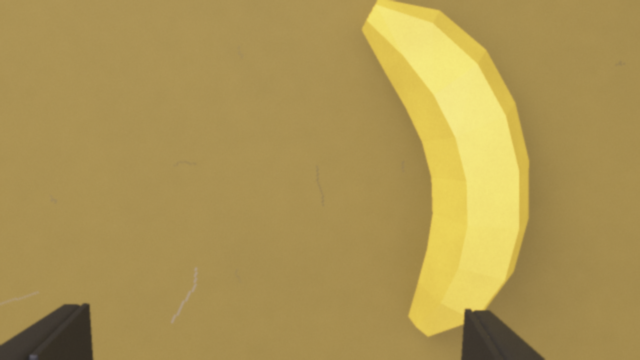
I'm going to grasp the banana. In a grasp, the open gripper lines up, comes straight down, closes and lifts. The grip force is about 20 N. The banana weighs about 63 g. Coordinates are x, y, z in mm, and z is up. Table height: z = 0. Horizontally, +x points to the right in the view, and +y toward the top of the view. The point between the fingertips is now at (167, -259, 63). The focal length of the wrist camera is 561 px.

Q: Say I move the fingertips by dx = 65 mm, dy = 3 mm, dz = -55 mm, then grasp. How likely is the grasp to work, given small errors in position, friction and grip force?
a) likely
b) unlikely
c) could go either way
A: a

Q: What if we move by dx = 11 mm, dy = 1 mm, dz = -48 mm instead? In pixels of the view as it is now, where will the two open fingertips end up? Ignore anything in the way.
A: (180, 264) and (460, 268)

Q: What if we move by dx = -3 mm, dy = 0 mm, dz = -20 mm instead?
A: (110, 301) and (436, 306)

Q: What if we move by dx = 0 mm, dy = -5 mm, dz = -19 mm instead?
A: (119, 318) and (444, 323)

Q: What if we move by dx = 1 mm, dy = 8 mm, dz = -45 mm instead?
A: (146, 249) and (433, 254)
